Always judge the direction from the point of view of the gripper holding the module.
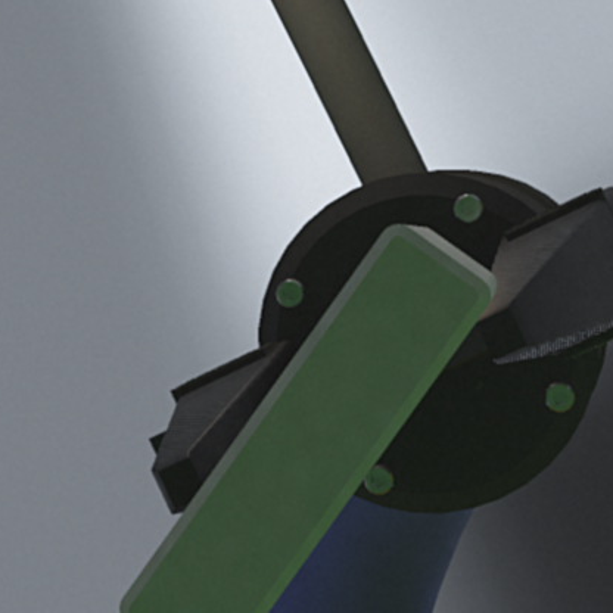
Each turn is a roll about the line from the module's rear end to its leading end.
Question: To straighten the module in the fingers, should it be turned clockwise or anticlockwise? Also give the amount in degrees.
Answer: anticlockwise, 29°
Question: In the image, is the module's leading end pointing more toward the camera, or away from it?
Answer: toward
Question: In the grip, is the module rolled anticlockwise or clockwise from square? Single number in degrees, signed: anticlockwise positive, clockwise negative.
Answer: -29
